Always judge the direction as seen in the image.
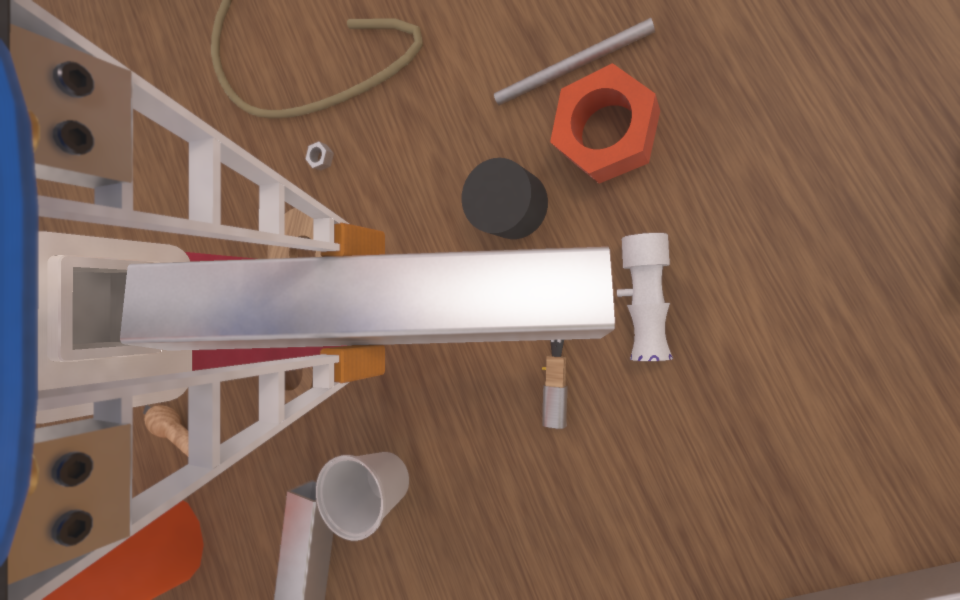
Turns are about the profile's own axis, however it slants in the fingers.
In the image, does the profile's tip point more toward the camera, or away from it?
Away

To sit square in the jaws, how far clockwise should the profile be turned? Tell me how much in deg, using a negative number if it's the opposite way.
-10

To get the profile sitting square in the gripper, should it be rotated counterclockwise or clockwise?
Counterclockwise
